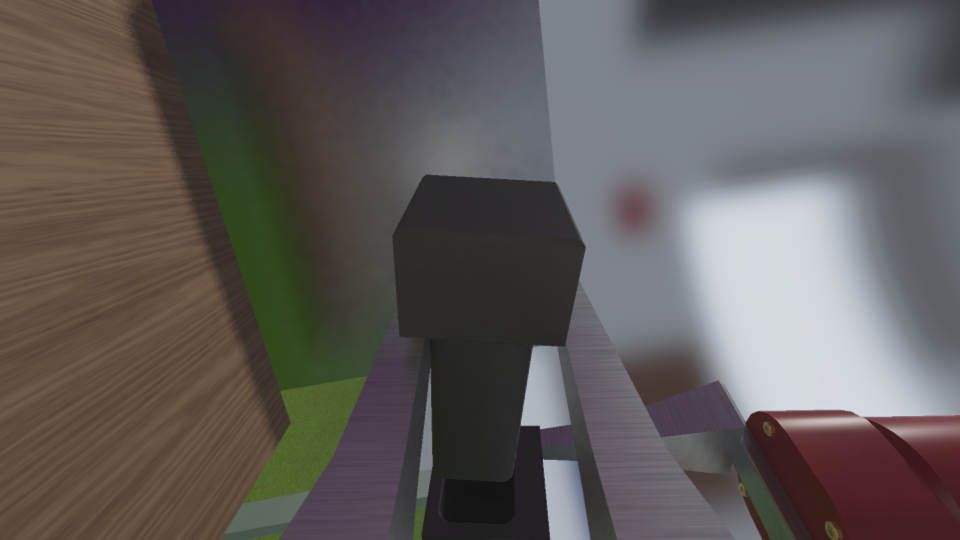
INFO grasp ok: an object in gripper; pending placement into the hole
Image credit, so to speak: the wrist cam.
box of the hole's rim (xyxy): [438, 451, 514, 523]
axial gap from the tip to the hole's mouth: 26.8 mm
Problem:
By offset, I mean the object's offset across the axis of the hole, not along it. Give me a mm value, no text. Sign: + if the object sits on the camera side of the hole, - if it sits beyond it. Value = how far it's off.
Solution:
2.0
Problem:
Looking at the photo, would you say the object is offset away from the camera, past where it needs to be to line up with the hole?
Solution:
No
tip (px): (474, 443)
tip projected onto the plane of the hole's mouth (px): (477, 490)
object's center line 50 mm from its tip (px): (482, 315)
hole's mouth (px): (478, 484)
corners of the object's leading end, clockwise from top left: (440, 409), (510, 413), (514, 482), (430, 477)
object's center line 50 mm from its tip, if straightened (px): (464, 317)
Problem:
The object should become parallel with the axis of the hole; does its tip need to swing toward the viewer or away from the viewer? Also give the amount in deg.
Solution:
away, 1 deg
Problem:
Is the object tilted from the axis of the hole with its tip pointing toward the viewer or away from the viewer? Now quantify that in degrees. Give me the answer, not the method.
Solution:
toward, 1 deg
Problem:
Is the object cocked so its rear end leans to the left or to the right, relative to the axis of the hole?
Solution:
right
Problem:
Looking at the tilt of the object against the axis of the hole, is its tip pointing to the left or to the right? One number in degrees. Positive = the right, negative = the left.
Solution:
-5
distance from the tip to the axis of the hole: 2.0 mm
